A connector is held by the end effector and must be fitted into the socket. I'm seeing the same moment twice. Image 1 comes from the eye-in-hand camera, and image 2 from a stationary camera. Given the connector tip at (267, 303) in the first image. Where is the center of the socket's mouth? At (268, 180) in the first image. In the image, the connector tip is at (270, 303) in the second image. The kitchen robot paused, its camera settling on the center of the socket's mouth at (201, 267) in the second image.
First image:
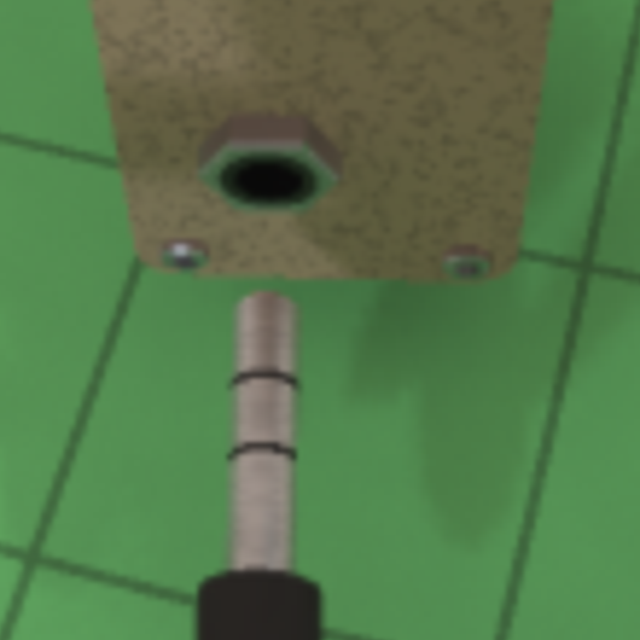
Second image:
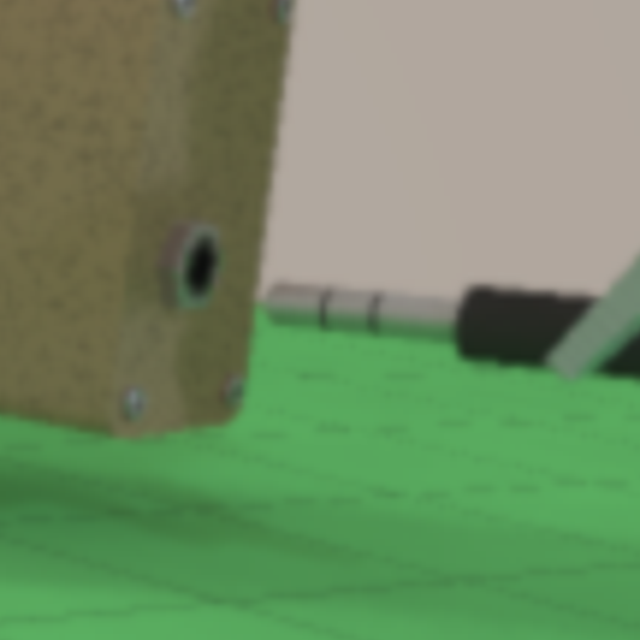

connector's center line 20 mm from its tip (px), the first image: (262, 491)
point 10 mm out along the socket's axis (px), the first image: (263, 270)
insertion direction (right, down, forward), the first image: [0.03, -0.79, 0.61]
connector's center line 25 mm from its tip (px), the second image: (435, 319)
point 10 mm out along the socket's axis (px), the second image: (262, 277)
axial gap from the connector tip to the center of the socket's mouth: 12 mm
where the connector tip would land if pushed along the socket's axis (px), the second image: (199, 291)
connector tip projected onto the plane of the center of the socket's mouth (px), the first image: (273, 200)
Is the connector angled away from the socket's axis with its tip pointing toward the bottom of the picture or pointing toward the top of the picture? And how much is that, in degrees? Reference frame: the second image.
down, 3°
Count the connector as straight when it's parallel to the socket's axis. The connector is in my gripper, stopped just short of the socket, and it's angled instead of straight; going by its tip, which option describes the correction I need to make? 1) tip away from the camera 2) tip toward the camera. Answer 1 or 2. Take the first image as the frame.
2
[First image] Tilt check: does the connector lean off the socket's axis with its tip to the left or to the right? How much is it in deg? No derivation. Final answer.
left, 1°
